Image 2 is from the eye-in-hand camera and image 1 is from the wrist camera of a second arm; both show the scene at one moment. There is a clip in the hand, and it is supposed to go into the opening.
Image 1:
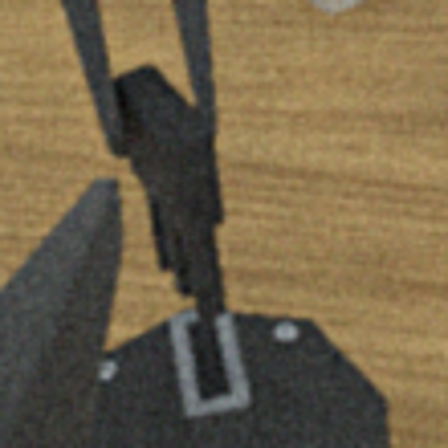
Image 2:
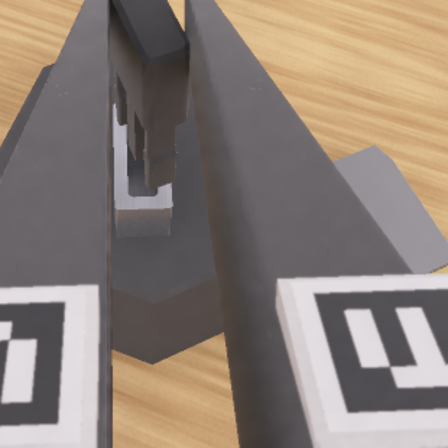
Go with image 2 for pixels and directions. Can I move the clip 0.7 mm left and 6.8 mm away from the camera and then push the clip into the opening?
No. Roll the clip 20 deg clockwise, as seen from its tail end. Then make that move, and slide it straight in.

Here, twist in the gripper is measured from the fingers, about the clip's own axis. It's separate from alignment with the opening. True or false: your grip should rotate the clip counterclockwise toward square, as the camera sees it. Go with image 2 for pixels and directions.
False

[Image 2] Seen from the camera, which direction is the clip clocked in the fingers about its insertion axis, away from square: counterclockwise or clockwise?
counterclockwise
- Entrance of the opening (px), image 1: (208, 358)
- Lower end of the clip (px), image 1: (192, 289)
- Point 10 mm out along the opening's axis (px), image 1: (202, 325)
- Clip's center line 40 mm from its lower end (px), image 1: (167, 137)
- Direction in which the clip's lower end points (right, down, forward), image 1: [0.04, 0.72, 0.69]
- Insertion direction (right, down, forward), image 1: [0.06, 0.73, 0.68]
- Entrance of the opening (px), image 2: (141, 153)
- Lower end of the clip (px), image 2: (145, 149)
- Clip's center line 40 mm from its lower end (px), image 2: (143, 32)
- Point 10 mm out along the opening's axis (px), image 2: (142, 130)
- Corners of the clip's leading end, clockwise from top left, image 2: (116, 118), (142, 110), (175, 181), (148, 191)
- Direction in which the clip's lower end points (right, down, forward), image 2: [0.00, 0.63, 0.78]
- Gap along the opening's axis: 13.5 mm
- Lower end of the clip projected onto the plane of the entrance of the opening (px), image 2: (144, 180)
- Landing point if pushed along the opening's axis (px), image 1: (201, 334)

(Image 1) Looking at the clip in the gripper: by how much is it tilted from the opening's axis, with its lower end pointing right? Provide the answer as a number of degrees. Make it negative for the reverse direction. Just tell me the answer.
-1
